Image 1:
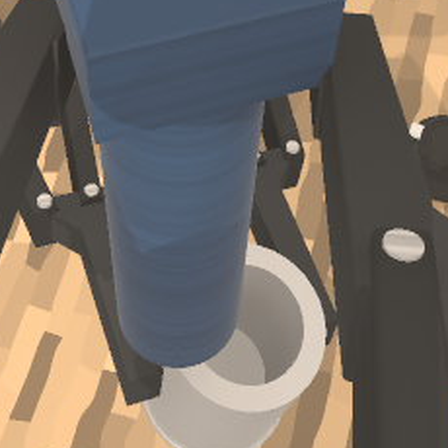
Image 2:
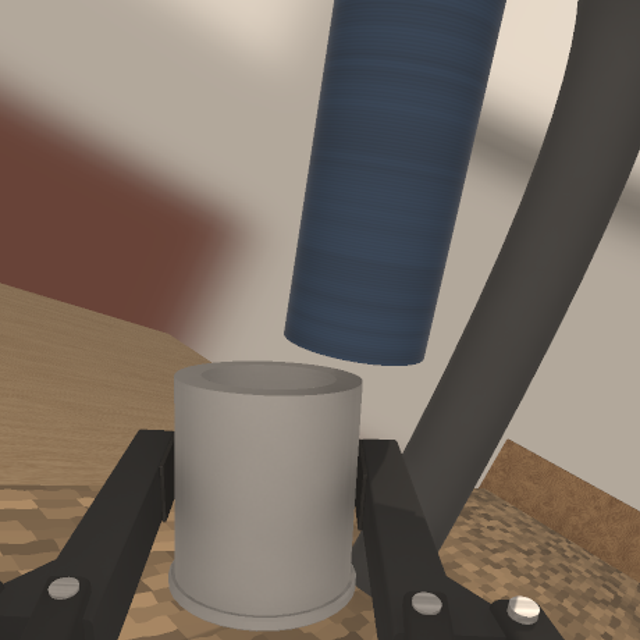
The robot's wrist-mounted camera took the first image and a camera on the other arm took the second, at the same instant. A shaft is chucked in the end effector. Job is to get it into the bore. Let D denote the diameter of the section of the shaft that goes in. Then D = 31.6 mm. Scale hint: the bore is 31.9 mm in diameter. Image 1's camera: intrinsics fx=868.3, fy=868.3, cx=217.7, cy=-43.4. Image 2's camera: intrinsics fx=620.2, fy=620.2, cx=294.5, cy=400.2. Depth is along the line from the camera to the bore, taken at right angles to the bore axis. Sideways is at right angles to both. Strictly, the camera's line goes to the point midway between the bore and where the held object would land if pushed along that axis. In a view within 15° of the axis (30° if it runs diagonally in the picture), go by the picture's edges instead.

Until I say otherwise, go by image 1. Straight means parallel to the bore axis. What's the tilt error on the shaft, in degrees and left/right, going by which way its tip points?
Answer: 9° right

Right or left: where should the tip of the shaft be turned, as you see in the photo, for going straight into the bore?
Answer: left

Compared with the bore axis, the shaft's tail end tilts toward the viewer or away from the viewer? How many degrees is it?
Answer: 0°

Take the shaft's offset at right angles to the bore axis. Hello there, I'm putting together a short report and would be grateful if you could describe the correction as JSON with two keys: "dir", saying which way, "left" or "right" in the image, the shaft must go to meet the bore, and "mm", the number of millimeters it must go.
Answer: {"dir": "right", "mm": 18}

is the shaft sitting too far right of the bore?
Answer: no
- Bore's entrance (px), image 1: [246, 322]
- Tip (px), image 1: [178, 305]
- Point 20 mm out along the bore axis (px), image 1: [262, 296]
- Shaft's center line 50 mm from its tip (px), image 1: [179, 207]
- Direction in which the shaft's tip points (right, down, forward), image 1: [-0.03, 0.71, 0.70]
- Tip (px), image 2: [353, 343]
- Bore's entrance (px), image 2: [269, 375]
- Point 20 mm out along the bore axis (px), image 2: [272, 290]
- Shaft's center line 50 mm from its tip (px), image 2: [400, 99]
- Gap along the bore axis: 9 mm
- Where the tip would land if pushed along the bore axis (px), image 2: [351, 384]
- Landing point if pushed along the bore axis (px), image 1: [173, 317]

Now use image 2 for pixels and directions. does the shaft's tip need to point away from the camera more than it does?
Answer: no

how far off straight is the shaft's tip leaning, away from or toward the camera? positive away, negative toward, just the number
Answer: +6°
